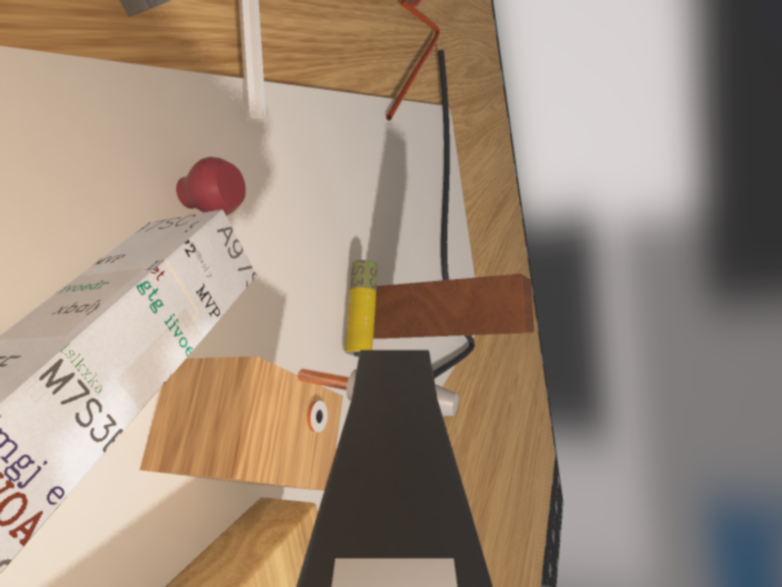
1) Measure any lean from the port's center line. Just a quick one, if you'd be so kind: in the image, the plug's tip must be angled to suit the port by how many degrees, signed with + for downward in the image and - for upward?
+10°
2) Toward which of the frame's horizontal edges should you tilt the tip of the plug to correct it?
Toward the bottom edge
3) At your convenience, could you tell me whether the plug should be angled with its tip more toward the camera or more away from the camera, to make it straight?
Away
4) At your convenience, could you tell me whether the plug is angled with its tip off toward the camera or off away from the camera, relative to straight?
Toward
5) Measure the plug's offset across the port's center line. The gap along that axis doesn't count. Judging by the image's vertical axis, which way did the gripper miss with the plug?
Up
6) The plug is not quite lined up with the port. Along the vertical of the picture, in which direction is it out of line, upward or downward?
Upward
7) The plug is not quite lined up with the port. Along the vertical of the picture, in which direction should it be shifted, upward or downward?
Downward
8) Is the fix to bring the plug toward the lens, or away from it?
Away from the lens, 22.5 mm.
